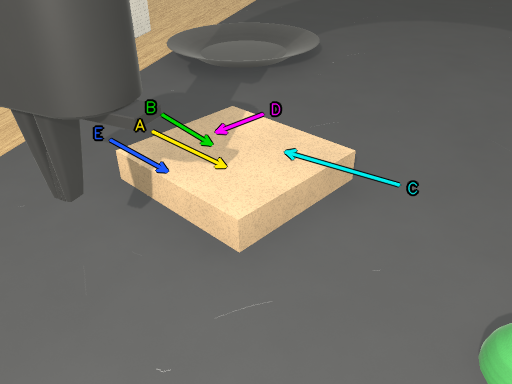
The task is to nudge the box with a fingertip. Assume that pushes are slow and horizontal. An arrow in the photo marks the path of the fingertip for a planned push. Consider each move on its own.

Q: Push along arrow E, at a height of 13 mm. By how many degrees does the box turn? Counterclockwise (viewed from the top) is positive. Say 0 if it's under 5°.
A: 18

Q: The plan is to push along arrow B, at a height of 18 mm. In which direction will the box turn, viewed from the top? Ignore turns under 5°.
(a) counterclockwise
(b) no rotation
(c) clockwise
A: b

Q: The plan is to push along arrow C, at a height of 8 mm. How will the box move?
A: It slides, and turns counterclockwise by about 25° (seen from above).

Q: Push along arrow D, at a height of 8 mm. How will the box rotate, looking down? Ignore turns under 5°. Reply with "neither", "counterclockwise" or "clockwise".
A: counterclockwise
